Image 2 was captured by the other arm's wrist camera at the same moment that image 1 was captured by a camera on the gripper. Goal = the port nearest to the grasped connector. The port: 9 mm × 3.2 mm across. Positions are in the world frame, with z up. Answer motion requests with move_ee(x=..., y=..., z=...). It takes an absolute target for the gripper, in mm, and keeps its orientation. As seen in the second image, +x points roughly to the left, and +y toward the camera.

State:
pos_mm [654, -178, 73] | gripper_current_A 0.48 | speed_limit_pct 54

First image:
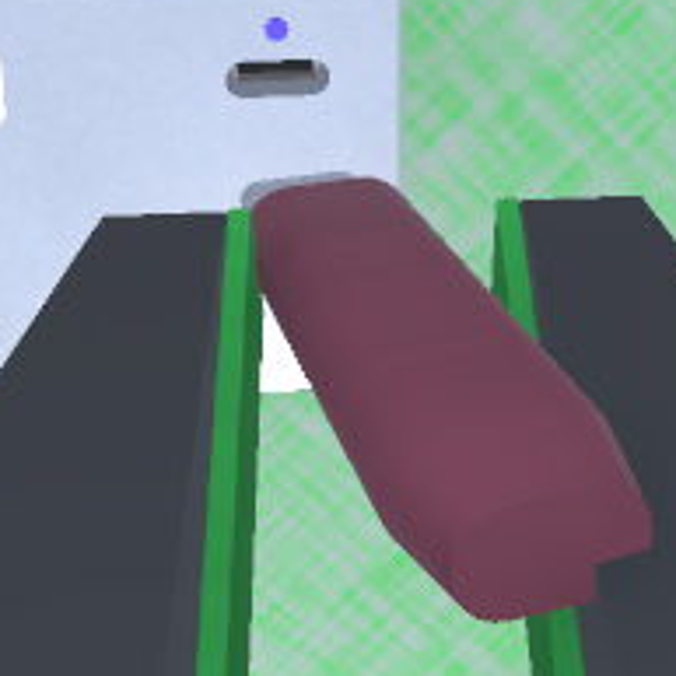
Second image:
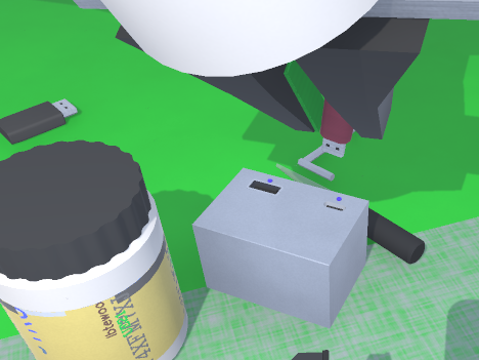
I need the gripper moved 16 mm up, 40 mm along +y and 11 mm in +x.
move_ee(x=665, y=-138, z=89)

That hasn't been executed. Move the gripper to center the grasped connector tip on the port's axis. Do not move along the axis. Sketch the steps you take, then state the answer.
Now at [654, -178, 73]
Move by [-1, -1, 0]
x: 654 - 1 = 653
y: -178 - 1 = -179
z: 73 + 0 = 73
Answer: move_ee(x=653, y=-179, z=73)

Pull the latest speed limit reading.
54%
